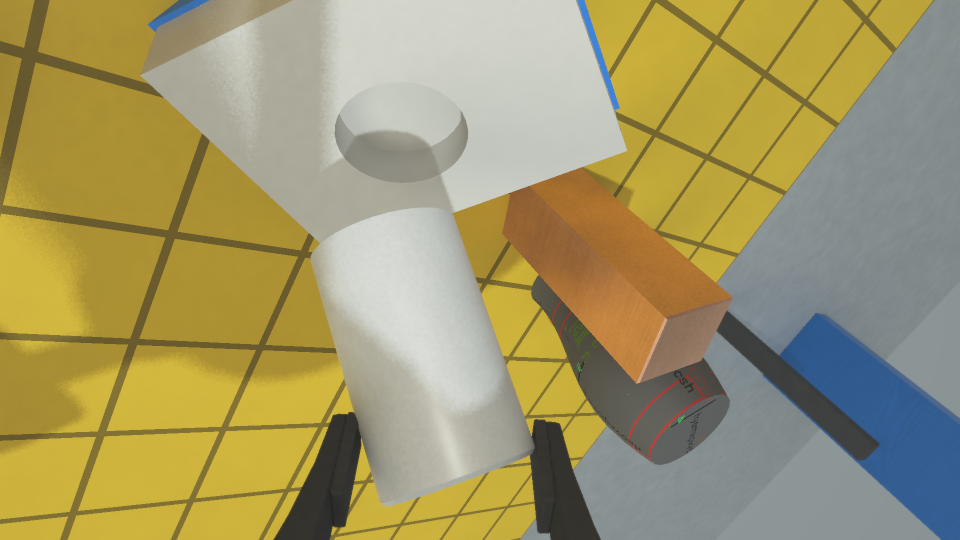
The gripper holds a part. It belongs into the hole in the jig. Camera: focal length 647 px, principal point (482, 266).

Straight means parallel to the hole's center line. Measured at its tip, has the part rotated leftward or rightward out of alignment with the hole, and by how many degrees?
Leftward, 16.5°
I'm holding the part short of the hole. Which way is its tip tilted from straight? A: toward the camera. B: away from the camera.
A
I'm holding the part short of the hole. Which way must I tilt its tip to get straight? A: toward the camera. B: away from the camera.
B
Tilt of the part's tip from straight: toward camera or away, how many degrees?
Toward, 19.2°
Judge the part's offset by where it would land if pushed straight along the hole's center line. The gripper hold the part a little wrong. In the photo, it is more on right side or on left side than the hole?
Left side
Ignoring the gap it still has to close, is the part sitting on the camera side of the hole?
No
